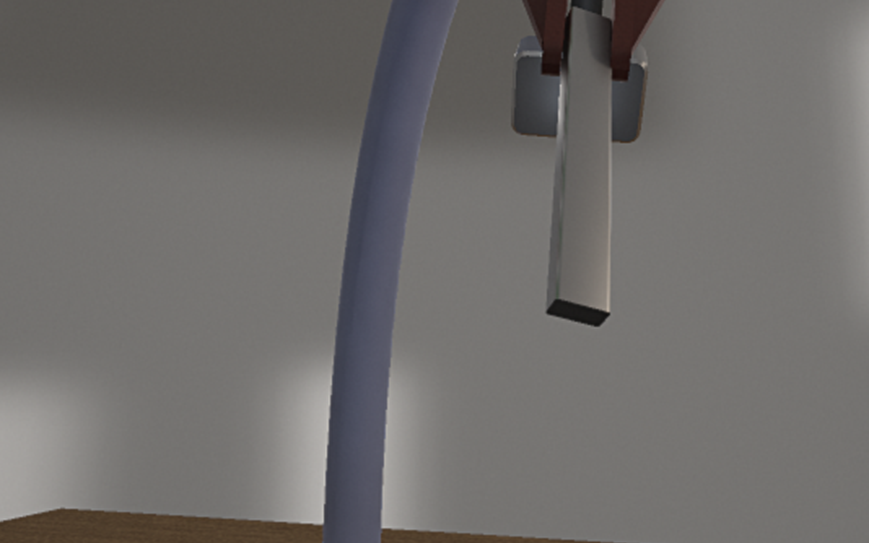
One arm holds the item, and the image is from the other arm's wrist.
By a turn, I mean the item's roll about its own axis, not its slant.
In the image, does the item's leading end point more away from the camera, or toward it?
Toward
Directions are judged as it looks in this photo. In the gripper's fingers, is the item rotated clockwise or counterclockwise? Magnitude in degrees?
Clockwise, 18°
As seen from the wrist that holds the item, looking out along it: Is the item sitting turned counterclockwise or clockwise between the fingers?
Counterclockwise
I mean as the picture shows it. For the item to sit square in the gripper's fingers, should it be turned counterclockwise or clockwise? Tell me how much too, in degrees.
Counterclockwise, 18°
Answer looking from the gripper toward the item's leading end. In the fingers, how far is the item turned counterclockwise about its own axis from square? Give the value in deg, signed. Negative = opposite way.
18
